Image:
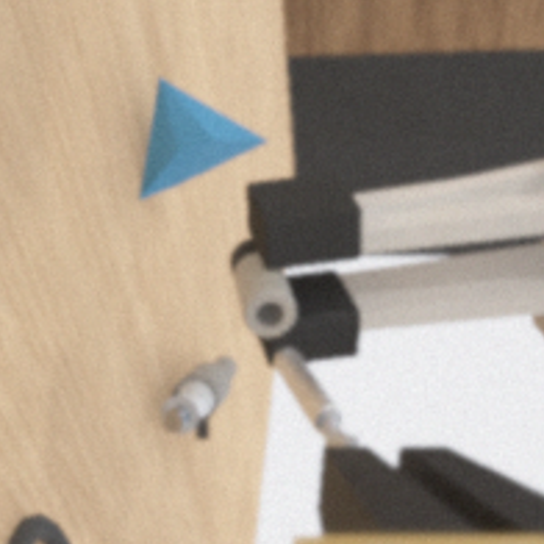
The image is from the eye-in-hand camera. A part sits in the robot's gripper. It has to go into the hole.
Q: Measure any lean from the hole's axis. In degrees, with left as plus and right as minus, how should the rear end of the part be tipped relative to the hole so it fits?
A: +6°
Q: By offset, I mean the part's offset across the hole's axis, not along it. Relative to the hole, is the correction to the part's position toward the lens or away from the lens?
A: Toward the lens
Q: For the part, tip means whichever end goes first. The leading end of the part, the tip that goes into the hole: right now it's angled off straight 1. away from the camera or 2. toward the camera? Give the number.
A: 1
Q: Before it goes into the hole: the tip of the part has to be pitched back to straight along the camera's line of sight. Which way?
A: Toward the lens
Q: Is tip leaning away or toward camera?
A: away
